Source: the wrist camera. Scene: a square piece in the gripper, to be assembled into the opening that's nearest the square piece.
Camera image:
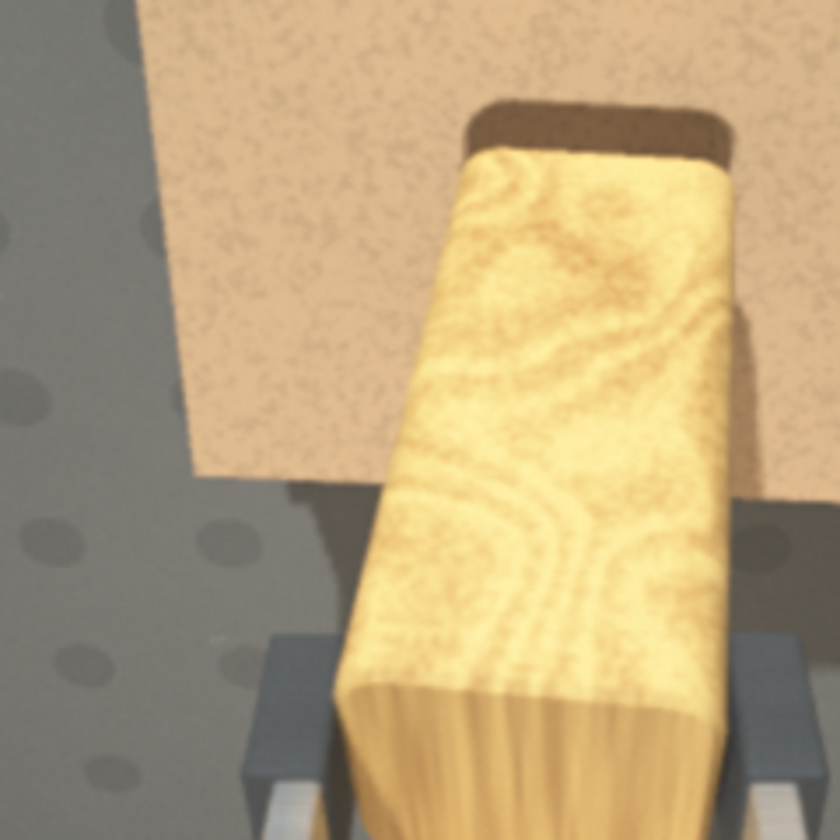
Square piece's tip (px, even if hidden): (595, 259)
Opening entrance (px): (594, 229)
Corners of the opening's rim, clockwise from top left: (469, 102), (739, 116), (705, 342), (463, 332)
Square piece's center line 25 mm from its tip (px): (580, 376)
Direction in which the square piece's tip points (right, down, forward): [0.11, -0.72, 0.68]
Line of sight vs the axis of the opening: 28°
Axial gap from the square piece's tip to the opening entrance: 9 mm
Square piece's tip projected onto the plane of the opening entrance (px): (593, 229)
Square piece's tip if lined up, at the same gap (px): (596, 259)

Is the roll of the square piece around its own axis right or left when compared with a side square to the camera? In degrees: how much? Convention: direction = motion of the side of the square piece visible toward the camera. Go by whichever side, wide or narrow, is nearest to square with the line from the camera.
4° left

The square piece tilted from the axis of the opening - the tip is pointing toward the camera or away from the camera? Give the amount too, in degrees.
10° toward

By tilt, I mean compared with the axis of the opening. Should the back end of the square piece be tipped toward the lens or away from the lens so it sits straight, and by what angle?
Toward the lens, 10°

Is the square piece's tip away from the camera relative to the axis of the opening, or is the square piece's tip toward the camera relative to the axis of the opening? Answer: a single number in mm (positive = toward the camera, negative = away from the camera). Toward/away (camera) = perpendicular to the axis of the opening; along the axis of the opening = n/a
0

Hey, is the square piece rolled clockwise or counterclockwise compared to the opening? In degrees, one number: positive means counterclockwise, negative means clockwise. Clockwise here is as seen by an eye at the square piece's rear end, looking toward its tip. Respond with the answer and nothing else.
+3

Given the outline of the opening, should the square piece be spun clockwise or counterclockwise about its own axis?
Clockwise
